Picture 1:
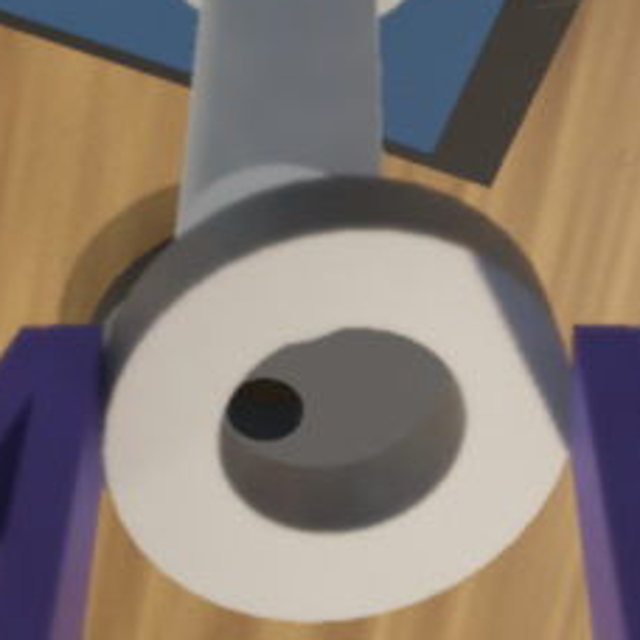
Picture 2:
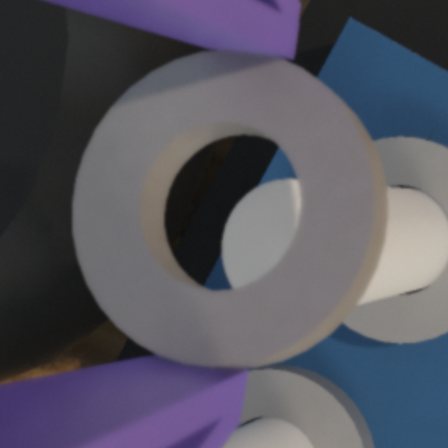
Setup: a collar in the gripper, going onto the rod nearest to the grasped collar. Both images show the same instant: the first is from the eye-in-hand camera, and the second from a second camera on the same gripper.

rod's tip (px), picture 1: (279, 255)
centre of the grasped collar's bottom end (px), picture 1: (330, 367)
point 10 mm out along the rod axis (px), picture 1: (275, 364)
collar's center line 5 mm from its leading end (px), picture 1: (342, 428)
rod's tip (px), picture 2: (288, 249)
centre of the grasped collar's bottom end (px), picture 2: (239, 214)
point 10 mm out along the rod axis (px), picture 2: (252, 252)
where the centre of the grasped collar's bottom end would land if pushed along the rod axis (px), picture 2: (282, 214)
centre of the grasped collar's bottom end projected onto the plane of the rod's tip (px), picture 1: (331, 240)

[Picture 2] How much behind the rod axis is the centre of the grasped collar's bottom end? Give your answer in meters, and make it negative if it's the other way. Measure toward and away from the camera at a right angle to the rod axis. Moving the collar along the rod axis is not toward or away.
0.000

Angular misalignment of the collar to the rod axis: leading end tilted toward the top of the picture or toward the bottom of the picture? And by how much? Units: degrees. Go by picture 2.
down, 7.7 deg

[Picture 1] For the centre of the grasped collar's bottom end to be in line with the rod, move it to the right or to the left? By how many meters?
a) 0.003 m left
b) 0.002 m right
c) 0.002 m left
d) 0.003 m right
a

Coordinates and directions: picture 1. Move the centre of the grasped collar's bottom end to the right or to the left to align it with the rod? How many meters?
left, 0.003 m
